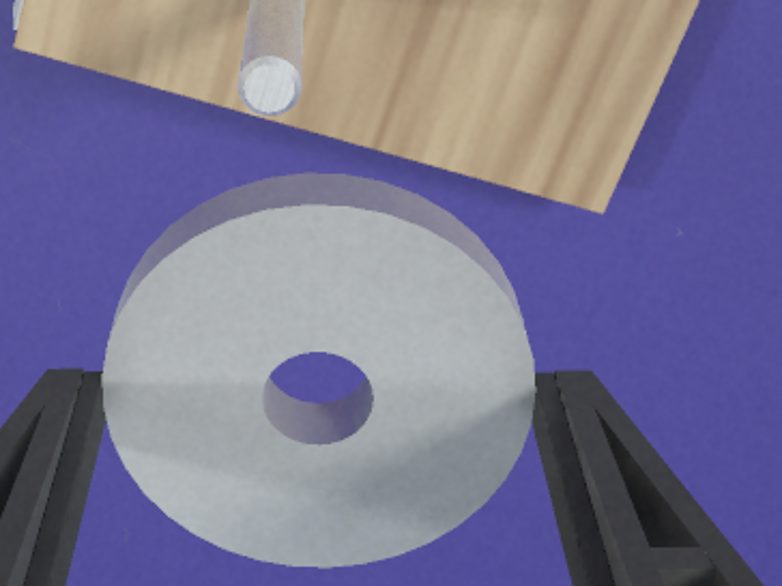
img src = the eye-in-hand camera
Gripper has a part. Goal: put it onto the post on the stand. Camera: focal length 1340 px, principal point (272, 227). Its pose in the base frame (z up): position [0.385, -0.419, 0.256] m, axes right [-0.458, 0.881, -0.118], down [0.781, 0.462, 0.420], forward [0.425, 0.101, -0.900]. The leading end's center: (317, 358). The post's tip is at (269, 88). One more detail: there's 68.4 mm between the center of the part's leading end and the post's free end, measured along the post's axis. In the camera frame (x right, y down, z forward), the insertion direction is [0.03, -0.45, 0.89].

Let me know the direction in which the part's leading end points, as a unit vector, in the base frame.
[0.01, -0.09, -1.00]
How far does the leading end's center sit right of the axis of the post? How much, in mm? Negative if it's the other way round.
6
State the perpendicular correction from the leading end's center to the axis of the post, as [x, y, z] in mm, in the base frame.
[3.2, -5.6, 0.6]
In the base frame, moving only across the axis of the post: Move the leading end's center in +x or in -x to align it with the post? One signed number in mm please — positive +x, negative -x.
3
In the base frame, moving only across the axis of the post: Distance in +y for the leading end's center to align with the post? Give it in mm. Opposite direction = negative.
-6
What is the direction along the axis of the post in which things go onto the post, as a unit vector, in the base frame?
[0.02, -0.09, -1.00]
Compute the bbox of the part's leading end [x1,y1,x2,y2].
[113, 172, 524, 521]
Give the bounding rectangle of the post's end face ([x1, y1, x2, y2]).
[244, 65, 294, 112]
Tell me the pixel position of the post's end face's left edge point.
(244, 87)
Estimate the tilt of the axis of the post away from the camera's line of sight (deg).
20.7°
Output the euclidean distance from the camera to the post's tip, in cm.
18.2 cm
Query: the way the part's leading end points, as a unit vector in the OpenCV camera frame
[0.03, -0.45, 0.89]
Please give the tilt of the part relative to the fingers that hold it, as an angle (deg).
0.0°
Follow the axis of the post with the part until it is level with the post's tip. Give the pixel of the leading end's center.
(317, 87)
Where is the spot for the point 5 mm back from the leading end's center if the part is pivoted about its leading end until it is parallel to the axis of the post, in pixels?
(317, 390)
